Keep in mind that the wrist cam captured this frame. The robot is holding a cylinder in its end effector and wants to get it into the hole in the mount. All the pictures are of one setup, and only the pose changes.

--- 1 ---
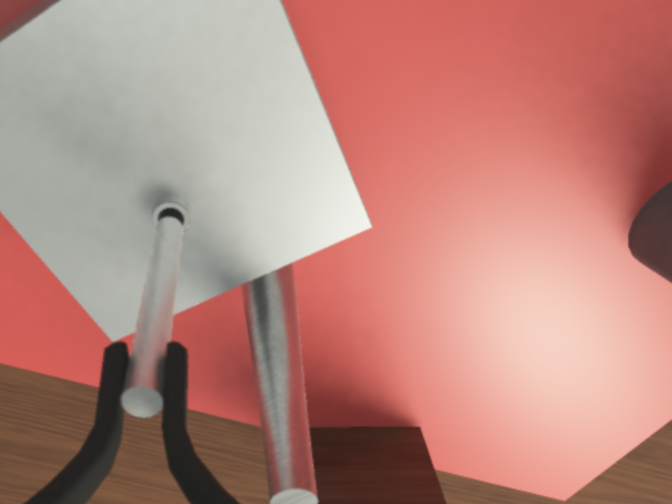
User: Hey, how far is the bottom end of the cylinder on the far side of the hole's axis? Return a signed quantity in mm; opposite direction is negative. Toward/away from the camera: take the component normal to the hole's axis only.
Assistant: -3.6

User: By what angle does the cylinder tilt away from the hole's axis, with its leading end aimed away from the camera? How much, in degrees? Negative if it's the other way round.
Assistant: 4

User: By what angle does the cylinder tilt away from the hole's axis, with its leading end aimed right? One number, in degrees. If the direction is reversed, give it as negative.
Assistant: 1
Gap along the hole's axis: 12.1 mm

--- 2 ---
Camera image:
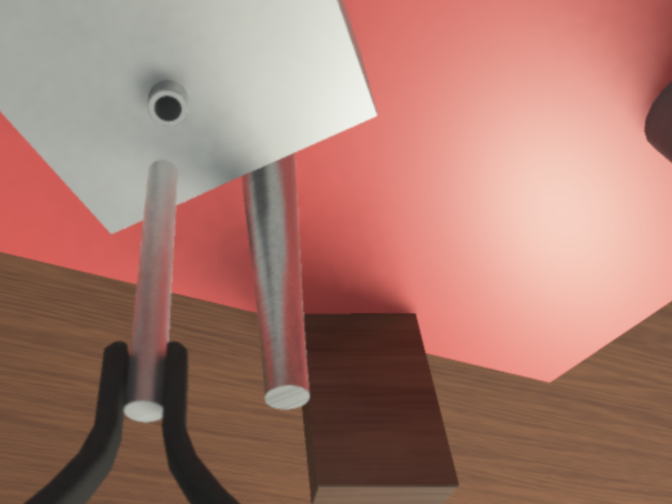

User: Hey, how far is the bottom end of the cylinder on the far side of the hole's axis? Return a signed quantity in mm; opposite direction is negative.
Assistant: 0.0

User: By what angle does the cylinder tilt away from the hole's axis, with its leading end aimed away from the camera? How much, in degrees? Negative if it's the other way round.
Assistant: 0

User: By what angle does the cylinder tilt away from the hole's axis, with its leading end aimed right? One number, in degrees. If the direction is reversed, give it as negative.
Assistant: 0
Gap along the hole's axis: 27.9 mm

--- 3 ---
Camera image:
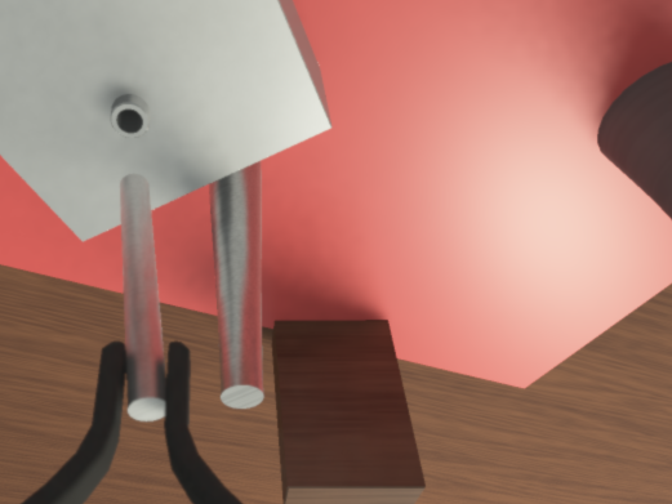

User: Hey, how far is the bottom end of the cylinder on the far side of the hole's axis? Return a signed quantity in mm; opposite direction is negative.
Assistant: -3.0

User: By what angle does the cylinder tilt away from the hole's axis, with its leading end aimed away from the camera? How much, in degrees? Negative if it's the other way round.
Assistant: 4

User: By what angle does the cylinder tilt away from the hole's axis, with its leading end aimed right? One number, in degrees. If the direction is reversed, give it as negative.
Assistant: -6
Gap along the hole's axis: 32.7 mm

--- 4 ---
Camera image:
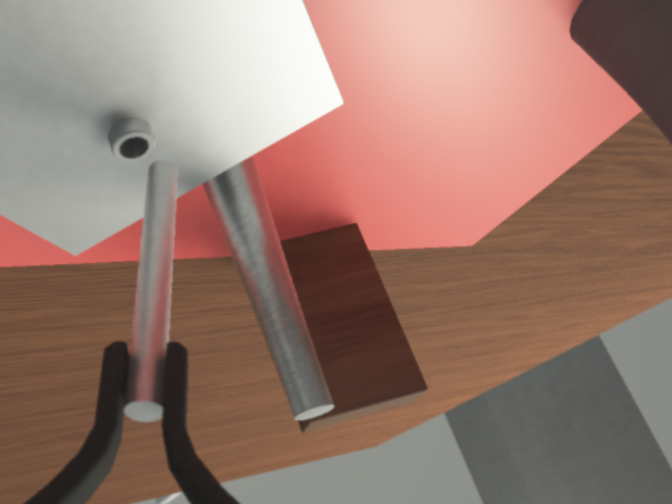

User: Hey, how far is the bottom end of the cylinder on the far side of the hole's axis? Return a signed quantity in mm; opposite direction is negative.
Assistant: 1.5

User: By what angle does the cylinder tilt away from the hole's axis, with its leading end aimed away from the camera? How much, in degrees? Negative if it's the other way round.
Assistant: 18

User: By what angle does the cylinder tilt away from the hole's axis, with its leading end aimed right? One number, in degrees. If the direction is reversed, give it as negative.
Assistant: 14
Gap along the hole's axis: 8.5 mm

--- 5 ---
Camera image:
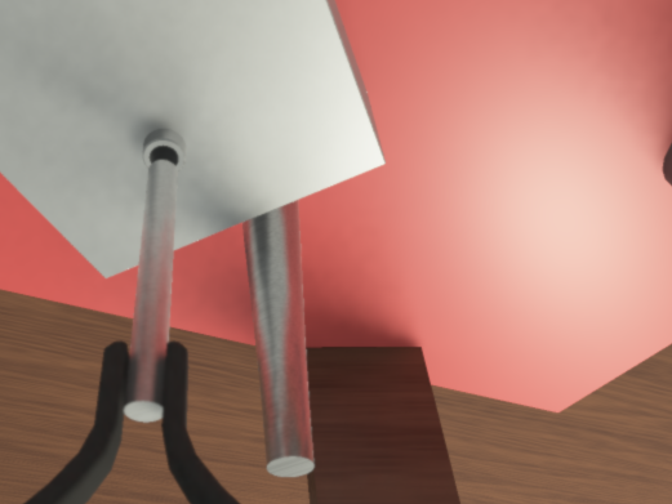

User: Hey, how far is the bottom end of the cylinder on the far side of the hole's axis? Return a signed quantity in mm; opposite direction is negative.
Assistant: -2.2

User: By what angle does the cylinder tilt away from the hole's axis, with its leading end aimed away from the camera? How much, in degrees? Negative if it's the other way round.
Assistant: 0

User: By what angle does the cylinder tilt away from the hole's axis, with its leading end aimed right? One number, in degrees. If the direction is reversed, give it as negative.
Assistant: 0
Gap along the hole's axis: 8.9 mm

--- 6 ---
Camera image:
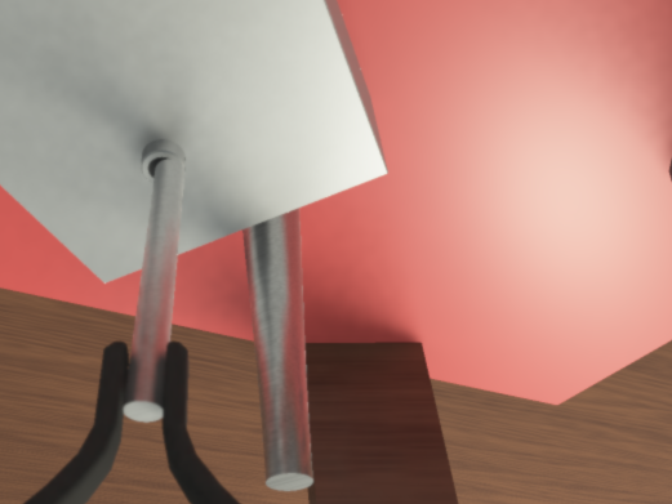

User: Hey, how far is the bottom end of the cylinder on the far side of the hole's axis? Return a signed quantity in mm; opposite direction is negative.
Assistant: -2.9

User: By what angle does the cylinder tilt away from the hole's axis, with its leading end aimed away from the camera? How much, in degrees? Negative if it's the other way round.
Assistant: 2

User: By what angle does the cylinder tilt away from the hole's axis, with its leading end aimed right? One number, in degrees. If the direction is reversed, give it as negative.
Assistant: 2
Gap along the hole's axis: 4.3 mm

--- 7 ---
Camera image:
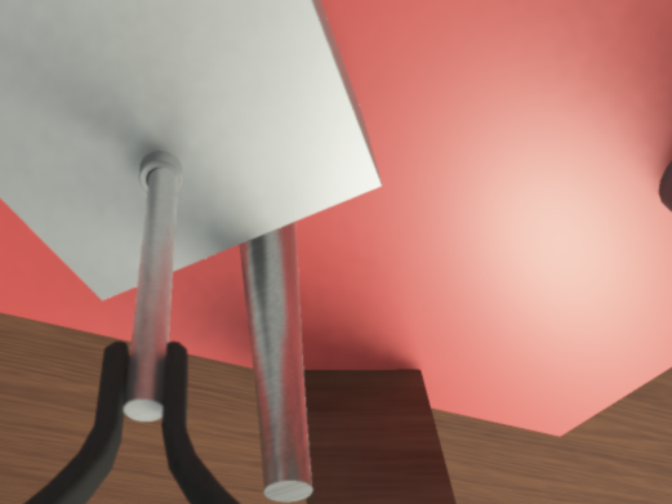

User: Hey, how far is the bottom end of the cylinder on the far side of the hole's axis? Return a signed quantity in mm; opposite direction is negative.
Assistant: -3.2

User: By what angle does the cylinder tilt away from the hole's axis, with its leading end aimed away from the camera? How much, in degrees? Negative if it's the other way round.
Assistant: 0

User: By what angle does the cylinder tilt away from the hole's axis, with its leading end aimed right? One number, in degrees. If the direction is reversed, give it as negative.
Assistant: 0
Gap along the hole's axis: 4.4 mm

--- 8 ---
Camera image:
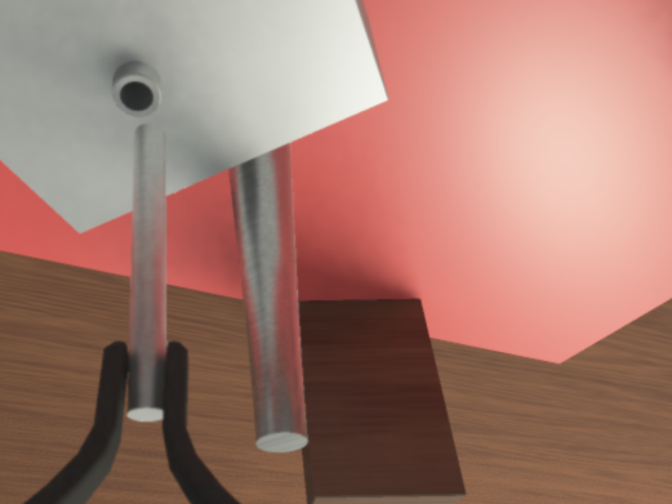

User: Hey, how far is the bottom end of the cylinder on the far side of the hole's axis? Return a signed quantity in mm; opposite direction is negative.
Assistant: 6.1

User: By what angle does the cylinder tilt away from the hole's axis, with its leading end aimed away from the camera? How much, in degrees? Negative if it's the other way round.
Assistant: -5

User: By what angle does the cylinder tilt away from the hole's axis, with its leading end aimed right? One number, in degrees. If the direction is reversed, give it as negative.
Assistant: -2
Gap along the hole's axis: 5.1 mm
